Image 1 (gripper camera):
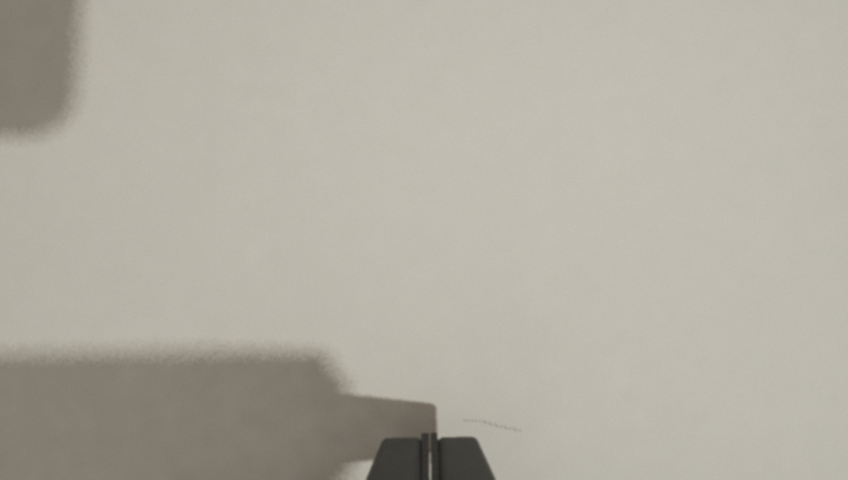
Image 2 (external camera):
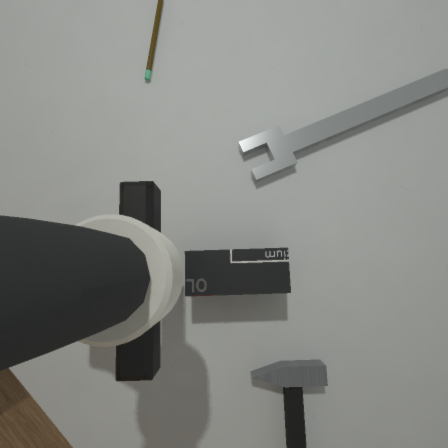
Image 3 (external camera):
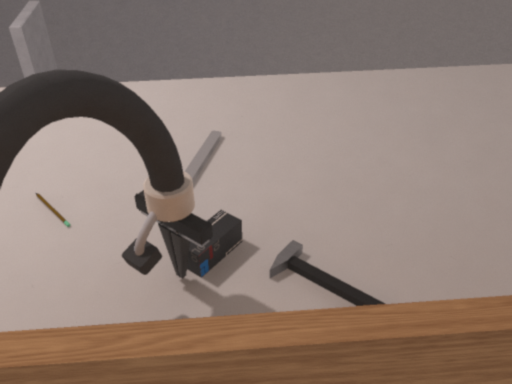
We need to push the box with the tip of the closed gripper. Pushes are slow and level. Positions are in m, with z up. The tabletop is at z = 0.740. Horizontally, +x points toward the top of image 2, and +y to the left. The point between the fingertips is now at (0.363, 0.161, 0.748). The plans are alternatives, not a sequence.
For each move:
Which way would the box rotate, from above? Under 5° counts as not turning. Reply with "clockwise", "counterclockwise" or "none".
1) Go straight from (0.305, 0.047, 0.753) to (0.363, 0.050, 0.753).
counterclockwise
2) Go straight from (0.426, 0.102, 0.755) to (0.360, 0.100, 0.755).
counterclockwise
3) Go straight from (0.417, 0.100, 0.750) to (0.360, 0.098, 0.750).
counterclockwise
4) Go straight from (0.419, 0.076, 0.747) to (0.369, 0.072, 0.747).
clockwise
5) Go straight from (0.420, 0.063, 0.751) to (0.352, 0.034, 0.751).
clockwise
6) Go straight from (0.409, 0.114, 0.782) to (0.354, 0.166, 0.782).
counterclockwise
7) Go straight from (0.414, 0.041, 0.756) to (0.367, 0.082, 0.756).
clockwise
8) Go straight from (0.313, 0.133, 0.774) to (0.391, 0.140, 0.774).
clockwise
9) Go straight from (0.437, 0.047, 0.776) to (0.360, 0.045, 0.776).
clockwise
